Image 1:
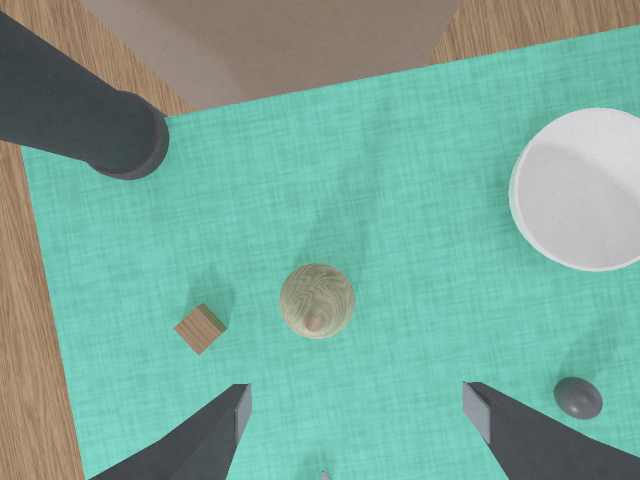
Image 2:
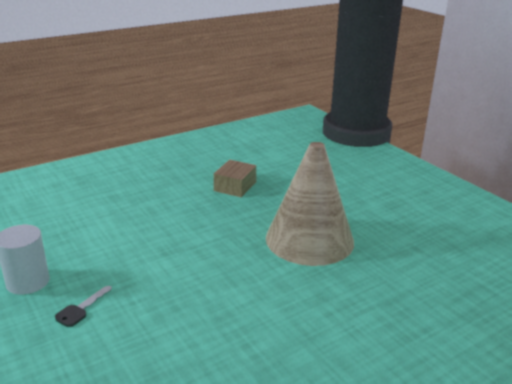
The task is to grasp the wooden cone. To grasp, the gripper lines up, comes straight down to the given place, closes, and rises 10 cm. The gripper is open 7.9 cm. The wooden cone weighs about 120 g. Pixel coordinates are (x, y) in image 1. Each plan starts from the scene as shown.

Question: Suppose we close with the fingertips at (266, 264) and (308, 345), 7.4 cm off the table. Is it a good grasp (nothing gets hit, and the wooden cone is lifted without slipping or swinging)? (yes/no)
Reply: no

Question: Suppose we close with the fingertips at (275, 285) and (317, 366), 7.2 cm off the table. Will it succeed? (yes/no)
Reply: no

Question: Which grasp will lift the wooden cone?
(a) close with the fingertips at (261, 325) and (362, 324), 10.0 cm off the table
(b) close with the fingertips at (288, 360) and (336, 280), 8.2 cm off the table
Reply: (b)

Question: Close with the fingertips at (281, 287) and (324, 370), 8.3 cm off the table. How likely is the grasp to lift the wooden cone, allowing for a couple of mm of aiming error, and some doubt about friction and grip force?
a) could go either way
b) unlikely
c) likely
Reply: a

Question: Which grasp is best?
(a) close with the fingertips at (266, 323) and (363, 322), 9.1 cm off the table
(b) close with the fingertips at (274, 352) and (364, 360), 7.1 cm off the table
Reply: (a)

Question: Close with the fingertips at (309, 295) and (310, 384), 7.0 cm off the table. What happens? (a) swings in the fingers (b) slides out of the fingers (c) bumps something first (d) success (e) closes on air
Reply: d
